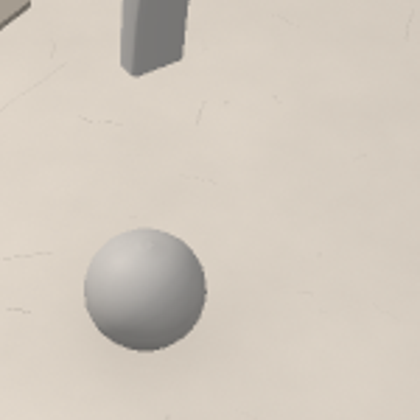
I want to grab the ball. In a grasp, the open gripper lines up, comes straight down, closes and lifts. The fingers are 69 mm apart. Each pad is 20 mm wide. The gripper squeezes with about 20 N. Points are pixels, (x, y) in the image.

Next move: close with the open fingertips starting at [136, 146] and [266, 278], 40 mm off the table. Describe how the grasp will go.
The fingers miss it, and close on air.
